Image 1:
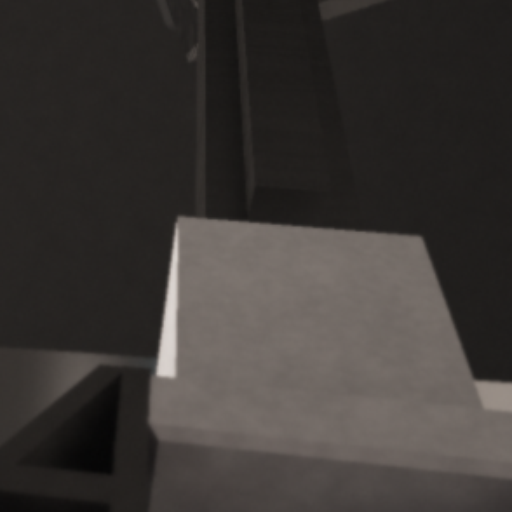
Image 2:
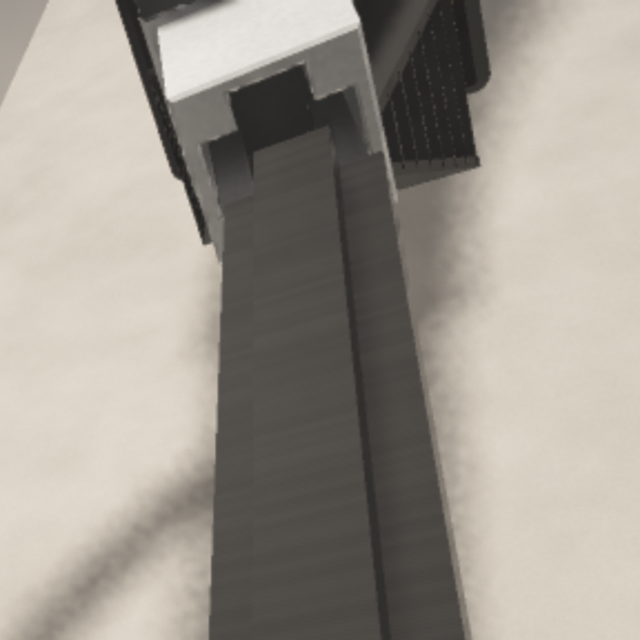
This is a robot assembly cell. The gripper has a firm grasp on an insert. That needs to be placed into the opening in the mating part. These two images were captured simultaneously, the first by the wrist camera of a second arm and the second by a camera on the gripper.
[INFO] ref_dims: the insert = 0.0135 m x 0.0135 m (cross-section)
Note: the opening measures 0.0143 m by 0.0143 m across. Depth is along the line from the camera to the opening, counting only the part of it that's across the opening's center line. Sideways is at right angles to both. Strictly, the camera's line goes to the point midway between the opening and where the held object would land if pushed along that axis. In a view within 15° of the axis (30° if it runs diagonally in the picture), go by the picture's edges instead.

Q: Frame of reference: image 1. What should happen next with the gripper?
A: Swing the insert's tail end 5° to the far side, pivoting on its tip. Move the insert 0.7 mm left and 0.9 mm to the near side. Then push it straight in.
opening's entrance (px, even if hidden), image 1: [276, 319]
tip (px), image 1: [277, 252]
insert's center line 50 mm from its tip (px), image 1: [255, 11]
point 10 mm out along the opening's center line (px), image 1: [268, 252]
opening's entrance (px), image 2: [285, 153]
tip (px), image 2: [310, 211]
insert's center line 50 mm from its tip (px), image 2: [337, 595]
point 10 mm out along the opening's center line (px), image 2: [298, 197]
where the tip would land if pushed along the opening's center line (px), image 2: [295, 159]
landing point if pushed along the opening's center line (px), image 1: [287, 326]
